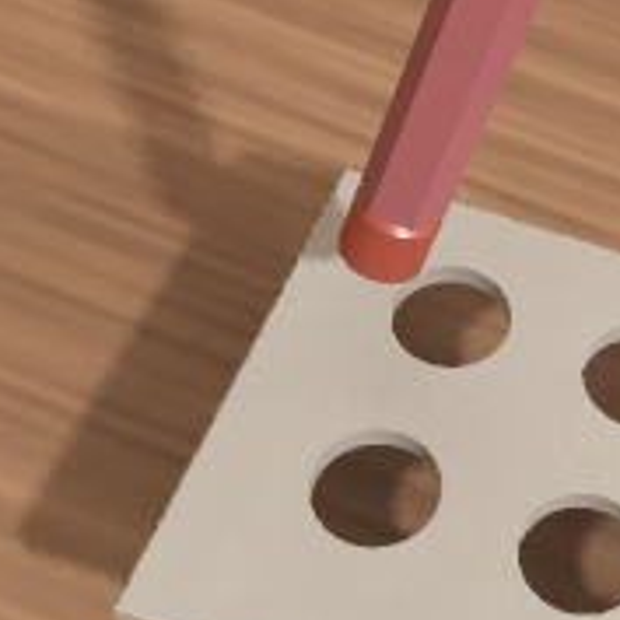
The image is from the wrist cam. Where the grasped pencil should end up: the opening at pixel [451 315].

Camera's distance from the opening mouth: 17.4 cm
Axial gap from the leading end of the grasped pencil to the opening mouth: 10.9 mm
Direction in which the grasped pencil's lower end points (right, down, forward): [-0.39, 0.70, 0.59]

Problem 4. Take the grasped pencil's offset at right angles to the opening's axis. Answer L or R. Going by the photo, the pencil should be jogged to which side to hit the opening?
R

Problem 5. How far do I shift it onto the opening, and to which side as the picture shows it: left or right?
7.6 mm to the right
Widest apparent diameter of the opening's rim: 121 px
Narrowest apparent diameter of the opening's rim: 100 px
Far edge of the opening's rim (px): (452, 266)
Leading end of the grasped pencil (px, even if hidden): (378, 257)
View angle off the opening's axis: 33 deg

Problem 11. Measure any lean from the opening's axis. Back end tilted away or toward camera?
away

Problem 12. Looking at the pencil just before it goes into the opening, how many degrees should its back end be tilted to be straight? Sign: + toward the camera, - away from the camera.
+9°

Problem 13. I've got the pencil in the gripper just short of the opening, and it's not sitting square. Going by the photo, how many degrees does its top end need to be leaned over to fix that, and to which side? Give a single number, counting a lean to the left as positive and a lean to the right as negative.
15°

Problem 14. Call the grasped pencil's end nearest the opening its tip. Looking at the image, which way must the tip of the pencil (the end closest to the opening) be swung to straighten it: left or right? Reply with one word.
right
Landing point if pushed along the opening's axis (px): (377, 317)
